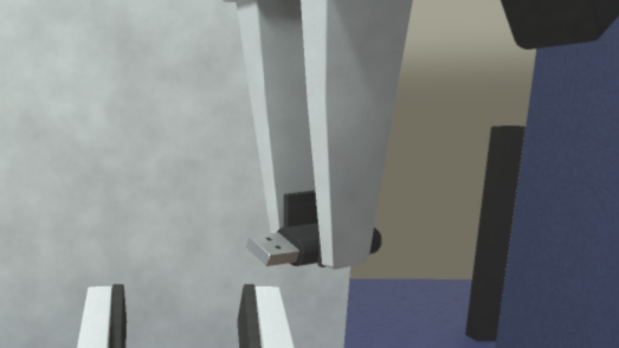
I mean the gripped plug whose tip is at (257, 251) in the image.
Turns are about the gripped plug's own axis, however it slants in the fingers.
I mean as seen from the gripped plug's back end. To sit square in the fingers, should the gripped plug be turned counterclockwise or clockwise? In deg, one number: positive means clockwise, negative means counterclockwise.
23
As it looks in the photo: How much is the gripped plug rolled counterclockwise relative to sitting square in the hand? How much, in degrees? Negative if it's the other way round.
-23
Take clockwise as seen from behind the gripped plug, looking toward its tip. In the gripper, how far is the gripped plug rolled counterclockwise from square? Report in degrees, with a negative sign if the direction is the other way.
23
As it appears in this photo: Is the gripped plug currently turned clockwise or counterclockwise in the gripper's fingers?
Clockwise
